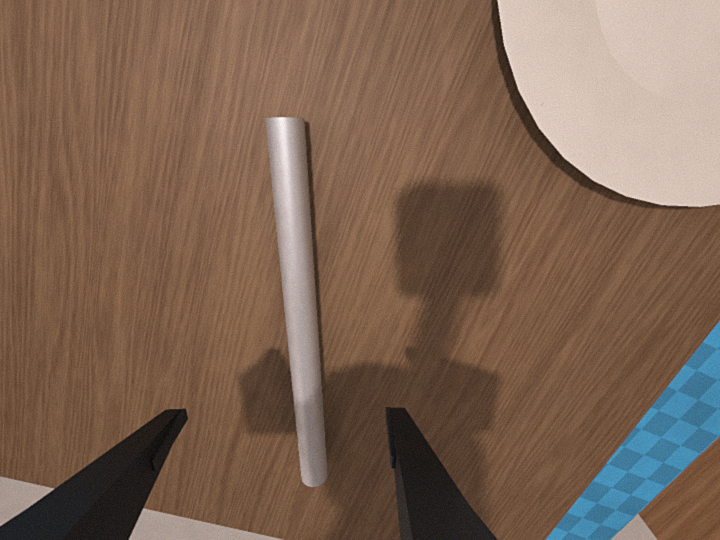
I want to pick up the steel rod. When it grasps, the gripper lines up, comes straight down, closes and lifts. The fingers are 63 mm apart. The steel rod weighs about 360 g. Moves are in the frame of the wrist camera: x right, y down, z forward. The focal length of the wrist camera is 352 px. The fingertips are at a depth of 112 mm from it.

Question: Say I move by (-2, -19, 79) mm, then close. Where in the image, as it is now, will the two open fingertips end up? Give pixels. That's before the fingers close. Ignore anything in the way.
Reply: (254, 318) and (370, 318)

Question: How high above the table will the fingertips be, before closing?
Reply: 6 mm

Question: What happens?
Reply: It's held firmly, and lifts cleanly.

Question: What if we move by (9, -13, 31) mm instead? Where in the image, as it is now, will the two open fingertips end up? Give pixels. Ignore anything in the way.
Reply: (246, 349) and (402, 348)

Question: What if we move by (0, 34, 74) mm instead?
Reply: (256, 421) and (375, 420)

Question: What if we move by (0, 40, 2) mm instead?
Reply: (191, 532) and (384, 530)

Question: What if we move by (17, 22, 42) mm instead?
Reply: (273, 425) and (417, 424)

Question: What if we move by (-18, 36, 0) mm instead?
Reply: (131, 526) and (329, 524)

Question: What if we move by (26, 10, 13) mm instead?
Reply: (279, 427) and (456, 425)

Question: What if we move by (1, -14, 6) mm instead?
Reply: (198, 365) and (386, 364)
